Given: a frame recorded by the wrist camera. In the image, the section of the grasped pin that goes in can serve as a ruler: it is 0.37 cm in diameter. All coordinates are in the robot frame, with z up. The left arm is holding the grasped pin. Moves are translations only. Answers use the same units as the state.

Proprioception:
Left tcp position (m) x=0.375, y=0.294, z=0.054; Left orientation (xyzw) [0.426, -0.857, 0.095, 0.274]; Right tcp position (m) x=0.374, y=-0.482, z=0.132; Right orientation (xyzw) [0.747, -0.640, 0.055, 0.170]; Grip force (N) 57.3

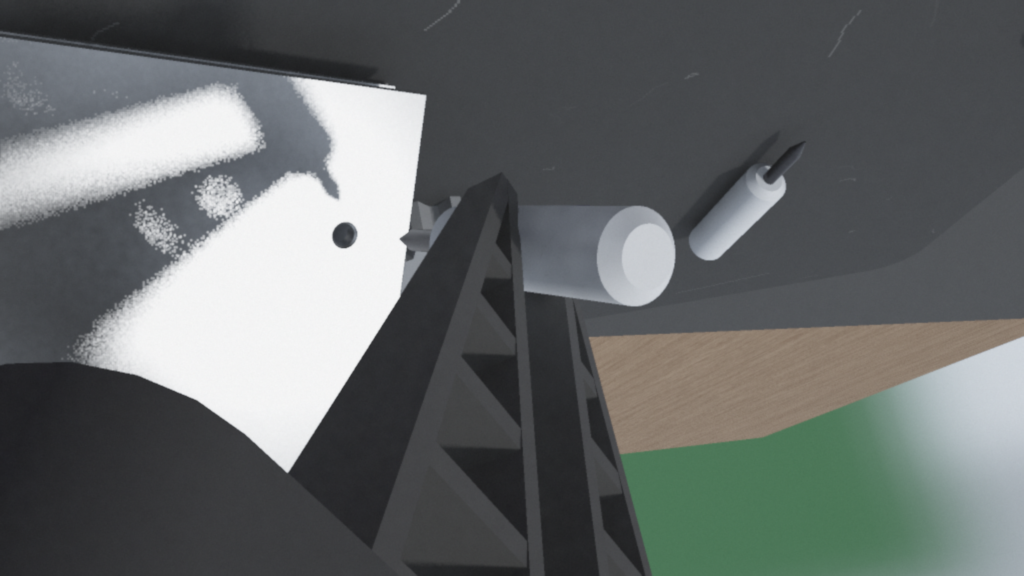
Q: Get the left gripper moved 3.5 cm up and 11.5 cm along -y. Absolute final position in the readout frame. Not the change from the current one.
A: x=0.375, y=0.179, z=0.089
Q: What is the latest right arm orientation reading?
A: [0.747, -0.640, 0.055, 0.170]
